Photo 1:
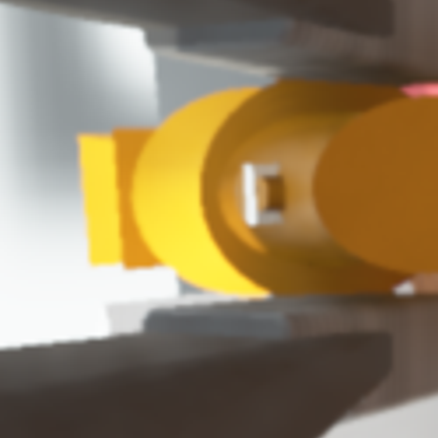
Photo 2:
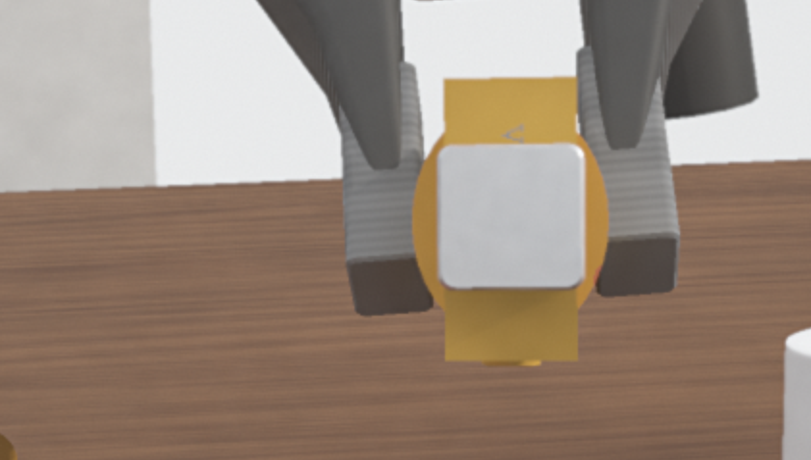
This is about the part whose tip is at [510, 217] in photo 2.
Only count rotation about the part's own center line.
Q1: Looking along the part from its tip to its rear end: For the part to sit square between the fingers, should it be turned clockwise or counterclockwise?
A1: Counterclockwise

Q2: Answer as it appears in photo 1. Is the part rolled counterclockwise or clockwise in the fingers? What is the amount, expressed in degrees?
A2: 4 degrees counterclockwise

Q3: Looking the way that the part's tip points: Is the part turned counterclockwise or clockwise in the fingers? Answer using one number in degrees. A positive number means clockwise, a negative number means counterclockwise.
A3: -4

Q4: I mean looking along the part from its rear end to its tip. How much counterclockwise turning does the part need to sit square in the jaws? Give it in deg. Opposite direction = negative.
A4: -4
